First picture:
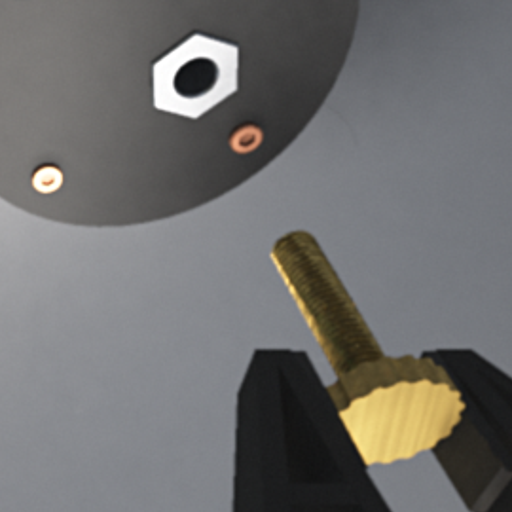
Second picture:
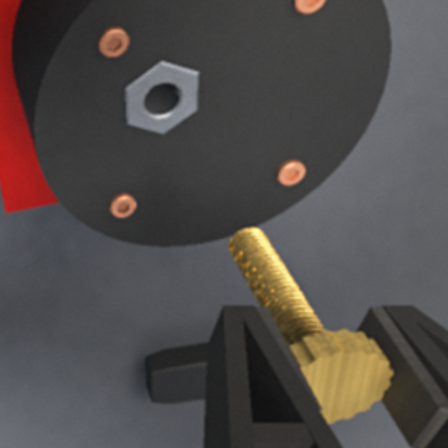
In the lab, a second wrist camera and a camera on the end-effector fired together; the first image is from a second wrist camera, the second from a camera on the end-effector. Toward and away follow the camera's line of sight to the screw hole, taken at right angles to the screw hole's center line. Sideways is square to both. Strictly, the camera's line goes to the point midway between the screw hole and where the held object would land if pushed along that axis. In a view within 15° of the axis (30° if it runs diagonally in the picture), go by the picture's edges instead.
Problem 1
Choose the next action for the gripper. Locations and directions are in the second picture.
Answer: It's lined up and straight, so slide it straight in.

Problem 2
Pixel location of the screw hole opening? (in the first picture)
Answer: (195, 78)

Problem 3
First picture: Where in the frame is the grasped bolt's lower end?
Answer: (292, 246)

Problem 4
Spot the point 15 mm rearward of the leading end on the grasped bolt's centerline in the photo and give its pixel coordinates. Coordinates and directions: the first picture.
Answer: (342, 334)

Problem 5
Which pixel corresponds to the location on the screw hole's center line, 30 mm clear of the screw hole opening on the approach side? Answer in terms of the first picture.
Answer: (258, 190)

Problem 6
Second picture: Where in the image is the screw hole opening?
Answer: (162, 100)

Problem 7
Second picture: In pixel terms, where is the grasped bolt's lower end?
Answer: (245, 241)

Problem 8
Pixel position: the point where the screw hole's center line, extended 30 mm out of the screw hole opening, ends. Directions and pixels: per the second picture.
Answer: (217, 191)

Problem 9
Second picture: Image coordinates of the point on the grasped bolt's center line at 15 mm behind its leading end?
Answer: (289, 314)

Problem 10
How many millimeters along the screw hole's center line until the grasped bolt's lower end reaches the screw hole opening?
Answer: 42 mm

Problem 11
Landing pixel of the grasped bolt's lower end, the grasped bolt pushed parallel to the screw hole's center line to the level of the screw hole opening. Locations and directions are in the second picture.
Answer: (162, 102)

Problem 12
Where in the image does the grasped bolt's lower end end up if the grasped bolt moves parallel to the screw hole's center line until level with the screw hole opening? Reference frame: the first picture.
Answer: (196, 75)

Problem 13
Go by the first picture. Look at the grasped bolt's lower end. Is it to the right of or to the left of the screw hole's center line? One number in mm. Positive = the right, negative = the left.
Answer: 0
